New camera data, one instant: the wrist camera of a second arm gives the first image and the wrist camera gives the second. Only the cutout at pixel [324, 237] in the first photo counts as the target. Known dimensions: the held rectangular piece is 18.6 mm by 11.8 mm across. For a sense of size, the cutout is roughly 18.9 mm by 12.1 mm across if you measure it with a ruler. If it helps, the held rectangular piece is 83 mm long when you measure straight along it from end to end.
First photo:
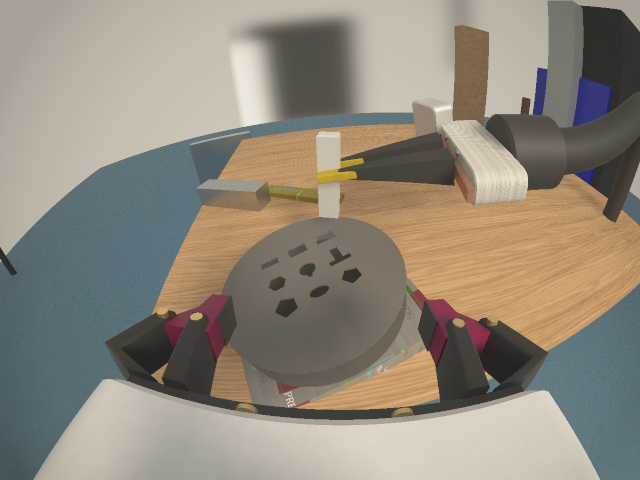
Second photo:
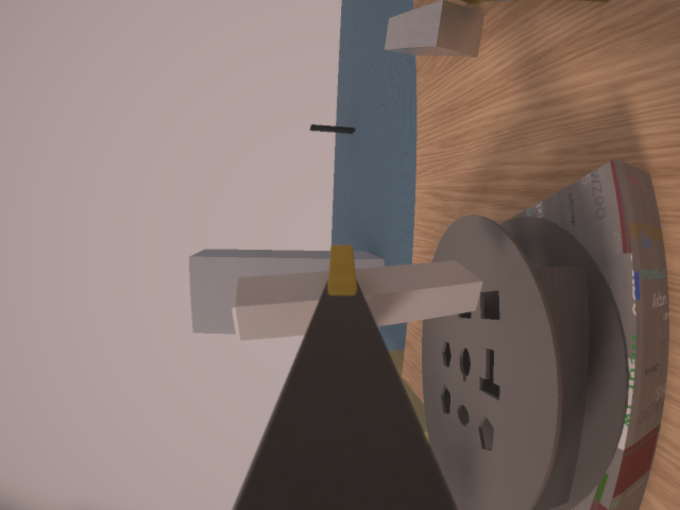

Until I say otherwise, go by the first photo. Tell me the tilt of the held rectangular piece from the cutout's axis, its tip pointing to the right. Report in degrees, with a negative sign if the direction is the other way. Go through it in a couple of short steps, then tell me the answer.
Tip at [329, 215]
50 mm back along its center line: [329, 169]
If it were straight, that would be at [316, 170]
The difference has a component of 12.7 px to the right
At about 1.14 px/mm, that's 12.7 / 1.14 = 11.1 mm
Its back end leans asin(11.1 / 50) = 13° that way, so its tip points to the left
Answer: -13

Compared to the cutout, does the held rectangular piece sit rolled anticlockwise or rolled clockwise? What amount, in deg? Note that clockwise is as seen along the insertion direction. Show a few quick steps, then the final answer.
Across its tip, its midline runs from [321, 214] to [337, 215]
Matched to the cutout, that would run from [321, 217] to [336, 213]
So it's rolled about 32° clockwise
Answer: Clockwise, 32°

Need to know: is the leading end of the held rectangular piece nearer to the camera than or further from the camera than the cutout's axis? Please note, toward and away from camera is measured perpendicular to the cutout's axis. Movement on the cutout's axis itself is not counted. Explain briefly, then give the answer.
The first photo: tip at [329, 215], cutout at [324, 237]
The second photo: tip at [467, 284], cutout at [489, 305]
Let g be the gap along the axis, d the offset away from the first photo's camera, and s the offset to the right in the first photo
s ≈ 11.2 mm
In the first photo it looks 19.0 mm out along the axis: 0.77 g + 0.64 d - 0.02 s = 19.0
In the second photo it looks -8.4 mm across the axis (down is positive): -0.97 d + 0.24 s = -8.4
Solving: g = 15.5 mm, d = 11.4 mm
Answer: Further

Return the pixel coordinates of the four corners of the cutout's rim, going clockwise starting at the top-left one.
[313, 237], [330, 230], [335, 236], [318, 244]

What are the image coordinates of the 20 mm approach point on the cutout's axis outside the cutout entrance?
[319, 221]

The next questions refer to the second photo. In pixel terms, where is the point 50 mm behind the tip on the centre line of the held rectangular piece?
[338, 299]

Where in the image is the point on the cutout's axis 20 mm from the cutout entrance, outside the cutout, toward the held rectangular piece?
[446, 307]

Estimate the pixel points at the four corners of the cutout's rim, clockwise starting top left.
[479, 292], [498, 290], [499, 320], [480, 318]

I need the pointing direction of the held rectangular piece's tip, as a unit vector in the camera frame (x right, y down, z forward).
[0.97, -0.07, 0.23]

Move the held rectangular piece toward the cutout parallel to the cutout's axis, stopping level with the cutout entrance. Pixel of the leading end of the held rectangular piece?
[503, 282]

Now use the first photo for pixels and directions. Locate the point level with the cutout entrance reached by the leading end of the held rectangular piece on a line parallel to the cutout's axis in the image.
[332, 227]

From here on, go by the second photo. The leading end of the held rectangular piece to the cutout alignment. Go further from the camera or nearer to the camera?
Further
